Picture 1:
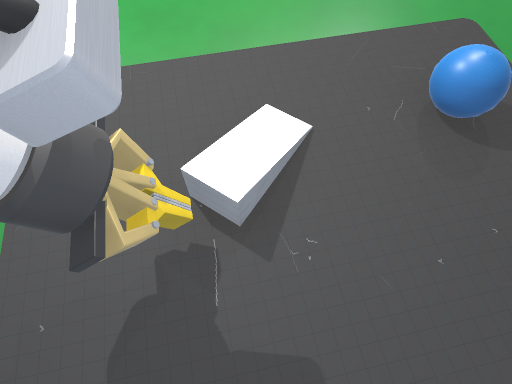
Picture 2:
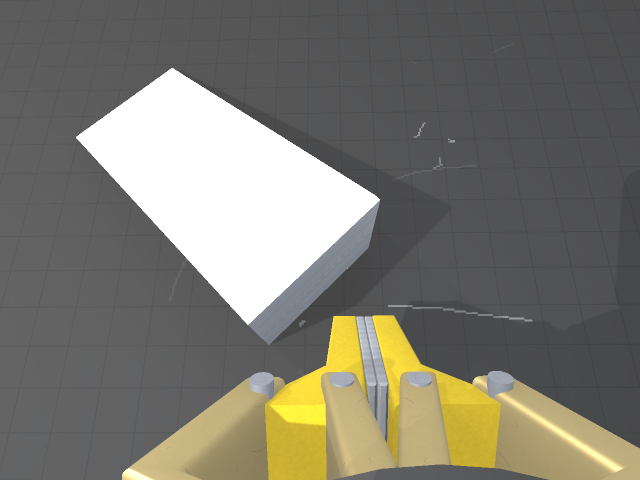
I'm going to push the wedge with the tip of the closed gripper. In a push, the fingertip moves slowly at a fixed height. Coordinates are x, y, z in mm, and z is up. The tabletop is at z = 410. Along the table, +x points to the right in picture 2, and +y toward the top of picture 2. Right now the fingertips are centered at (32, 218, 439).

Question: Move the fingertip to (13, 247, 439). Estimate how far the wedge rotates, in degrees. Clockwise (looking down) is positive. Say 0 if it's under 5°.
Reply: 0

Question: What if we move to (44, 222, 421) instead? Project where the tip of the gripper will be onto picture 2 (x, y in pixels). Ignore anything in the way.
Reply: (396, 340)

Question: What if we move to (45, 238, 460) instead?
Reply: (418, 251)
